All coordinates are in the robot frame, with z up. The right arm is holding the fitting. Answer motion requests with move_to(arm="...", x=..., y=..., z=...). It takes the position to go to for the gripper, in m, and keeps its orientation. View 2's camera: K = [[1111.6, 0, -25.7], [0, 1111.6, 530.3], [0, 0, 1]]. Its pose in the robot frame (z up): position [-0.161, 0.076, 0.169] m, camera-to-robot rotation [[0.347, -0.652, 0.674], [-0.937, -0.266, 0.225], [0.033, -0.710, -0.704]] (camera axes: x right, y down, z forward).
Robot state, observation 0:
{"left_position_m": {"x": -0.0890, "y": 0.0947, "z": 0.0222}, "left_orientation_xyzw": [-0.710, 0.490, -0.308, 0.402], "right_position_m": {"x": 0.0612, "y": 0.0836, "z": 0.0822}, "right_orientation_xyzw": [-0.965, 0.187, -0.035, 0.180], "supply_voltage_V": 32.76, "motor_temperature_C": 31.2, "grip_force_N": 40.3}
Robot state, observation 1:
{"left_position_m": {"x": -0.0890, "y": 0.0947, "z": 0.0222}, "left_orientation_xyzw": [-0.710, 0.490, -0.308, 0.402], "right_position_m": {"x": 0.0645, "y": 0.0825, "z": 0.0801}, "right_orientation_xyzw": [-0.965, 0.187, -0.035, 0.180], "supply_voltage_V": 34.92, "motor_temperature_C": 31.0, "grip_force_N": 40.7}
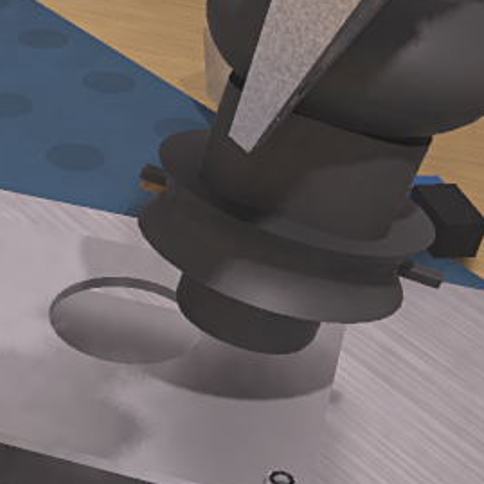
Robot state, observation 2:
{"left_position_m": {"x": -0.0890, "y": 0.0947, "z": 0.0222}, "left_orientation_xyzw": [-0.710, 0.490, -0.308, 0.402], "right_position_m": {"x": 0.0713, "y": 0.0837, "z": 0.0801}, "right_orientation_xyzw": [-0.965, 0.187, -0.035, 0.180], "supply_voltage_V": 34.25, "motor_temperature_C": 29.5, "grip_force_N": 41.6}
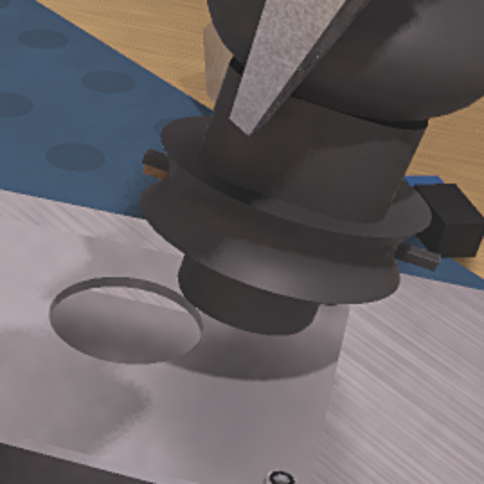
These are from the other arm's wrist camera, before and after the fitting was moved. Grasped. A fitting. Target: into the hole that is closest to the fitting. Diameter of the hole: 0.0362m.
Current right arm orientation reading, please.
[-0.965, 0.187, -0.035, 0.180]
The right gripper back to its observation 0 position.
move_to(arm="right", x=0.0612, y=0.0836, z=0.0822)
